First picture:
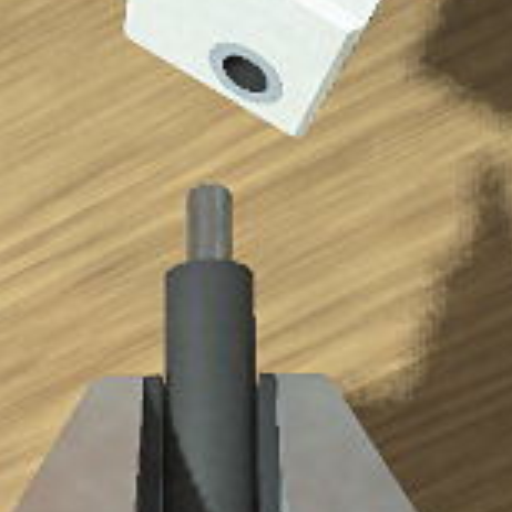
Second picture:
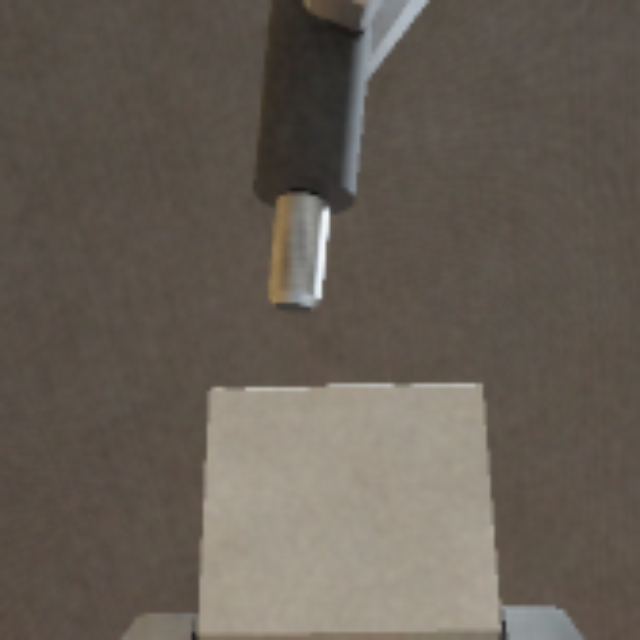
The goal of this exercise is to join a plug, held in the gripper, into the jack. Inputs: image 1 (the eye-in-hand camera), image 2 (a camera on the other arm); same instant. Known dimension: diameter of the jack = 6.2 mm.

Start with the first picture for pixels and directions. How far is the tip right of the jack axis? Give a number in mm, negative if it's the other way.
3.3

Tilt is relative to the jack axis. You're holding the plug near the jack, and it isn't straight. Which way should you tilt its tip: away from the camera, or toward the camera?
toward

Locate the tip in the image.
[208, 190]

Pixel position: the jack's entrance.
[245, 74]

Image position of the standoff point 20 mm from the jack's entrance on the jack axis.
[162, 213]

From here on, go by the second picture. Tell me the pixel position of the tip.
[293, 307]

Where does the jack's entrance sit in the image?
[298, 443]

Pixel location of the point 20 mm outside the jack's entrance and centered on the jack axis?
[299, 291]

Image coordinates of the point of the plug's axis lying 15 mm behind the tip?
[307, 154]

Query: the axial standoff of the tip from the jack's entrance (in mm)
14.6

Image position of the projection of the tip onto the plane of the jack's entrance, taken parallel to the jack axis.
[292, 423]

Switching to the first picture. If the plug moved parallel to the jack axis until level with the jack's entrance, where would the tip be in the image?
[268, 90]
